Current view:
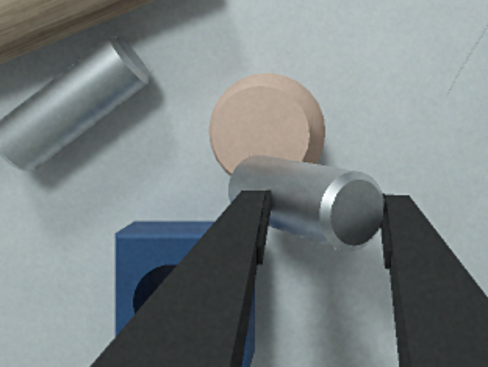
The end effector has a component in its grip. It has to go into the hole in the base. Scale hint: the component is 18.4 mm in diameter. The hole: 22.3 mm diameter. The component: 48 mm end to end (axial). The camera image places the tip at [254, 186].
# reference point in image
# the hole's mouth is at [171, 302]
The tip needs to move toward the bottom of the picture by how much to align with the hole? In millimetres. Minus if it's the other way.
34.2

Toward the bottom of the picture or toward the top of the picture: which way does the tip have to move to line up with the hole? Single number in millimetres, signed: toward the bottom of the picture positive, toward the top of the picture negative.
34.2

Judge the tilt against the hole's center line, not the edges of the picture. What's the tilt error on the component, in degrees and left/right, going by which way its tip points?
34.6° left

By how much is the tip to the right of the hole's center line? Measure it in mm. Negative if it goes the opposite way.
24.7

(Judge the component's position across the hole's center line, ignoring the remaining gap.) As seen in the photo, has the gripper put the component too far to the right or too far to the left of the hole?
It has put it too far to the right.

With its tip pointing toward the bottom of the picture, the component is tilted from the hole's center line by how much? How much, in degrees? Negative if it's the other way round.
-1.2
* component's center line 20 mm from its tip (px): [292, 196]
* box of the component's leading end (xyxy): [231, 160, 277, 213]
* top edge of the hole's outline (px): [171, 264]
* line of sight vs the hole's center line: 20.1°
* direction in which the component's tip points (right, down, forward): [-0.57, -0.03, 0.82]
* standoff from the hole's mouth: 4.4 mm
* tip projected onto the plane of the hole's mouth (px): [256, 185]
